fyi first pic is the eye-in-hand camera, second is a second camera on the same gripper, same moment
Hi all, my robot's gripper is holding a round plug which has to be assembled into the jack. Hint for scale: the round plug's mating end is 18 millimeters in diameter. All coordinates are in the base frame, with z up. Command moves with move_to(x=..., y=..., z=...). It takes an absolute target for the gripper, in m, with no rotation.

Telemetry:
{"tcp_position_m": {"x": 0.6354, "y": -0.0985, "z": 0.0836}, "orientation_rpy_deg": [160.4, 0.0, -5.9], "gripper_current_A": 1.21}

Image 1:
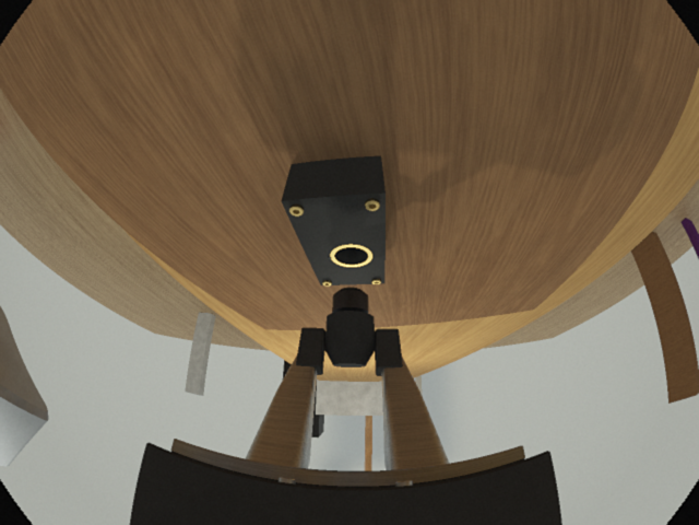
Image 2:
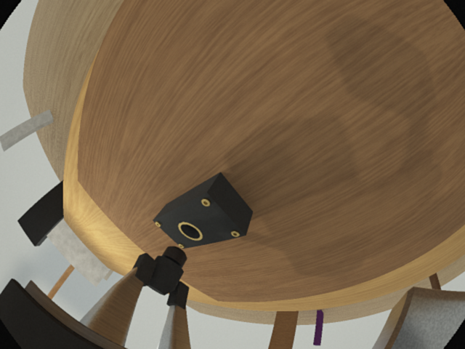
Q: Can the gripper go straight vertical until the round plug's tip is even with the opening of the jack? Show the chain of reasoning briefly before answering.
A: Now at {"x": 0.6354, "y": -0.0985, "z": 0.0836}
Move by {"x": 0.0000, "y": 0.0000, "z": -0.0213}
x: 0.6354 + 0.0000 = 0.6354
y: -0.0985 + 0.0000 = -0.0985
z: 0.0836 - 0.0213 = 0.0623
=> move_to(x=0.6354, y=-0.0985, z=0.0623)
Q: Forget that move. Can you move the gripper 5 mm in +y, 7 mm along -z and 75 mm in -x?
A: move_to(x=0.5604, y=-0.0935, z=0.0766)
